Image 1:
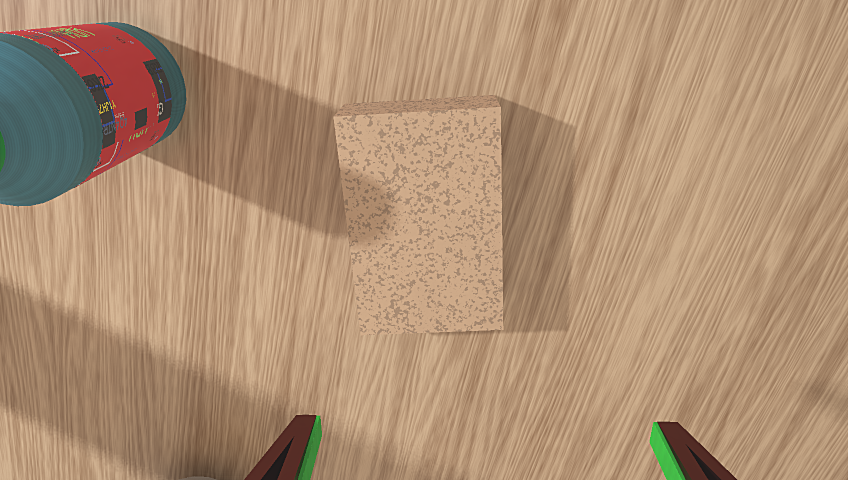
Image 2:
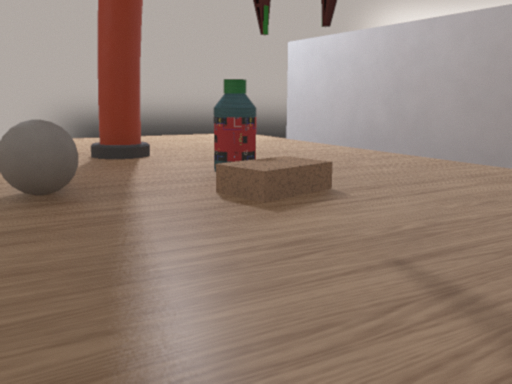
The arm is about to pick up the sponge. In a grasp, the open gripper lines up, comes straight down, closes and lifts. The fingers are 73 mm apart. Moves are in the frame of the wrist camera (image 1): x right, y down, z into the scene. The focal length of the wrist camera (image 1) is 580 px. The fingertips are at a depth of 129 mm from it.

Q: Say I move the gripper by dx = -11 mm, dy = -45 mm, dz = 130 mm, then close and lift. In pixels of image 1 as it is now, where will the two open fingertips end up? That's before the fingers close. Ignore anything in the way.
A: (348, 232) and (511, 234)

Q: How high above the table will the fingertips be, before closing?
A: 15 mm

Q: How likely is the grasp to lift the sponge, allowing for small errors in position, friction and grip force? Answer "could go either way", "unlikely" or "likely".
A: likely
